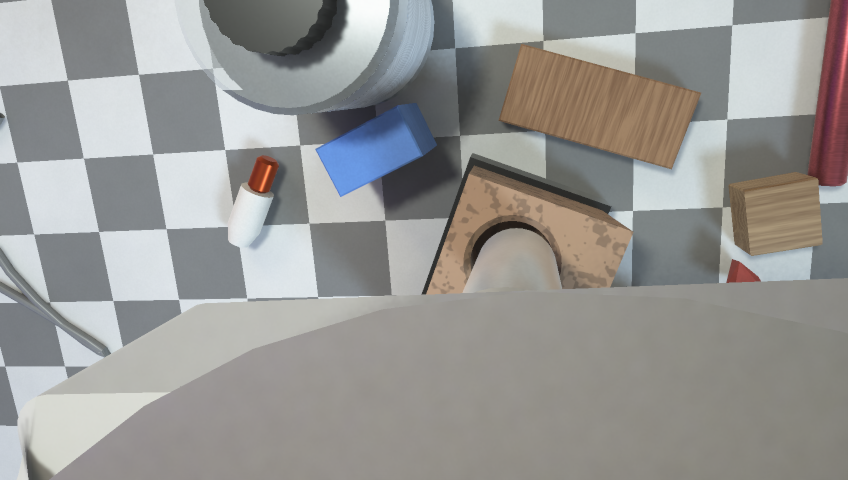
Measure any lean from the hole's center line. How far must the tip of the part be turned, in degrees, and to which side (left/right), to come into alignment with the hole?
3 degrees, left
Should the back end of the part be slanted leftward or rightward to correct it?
It should be slanted rightward.
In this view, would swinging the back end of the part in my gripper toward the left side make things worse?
Yes
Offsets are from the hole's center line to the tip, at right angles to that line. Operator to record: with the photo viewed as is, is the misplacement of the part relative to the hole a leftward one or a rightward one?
Rightward
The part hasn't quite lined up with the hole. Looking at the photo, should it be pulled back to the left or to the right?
It should be pulled back to the left.
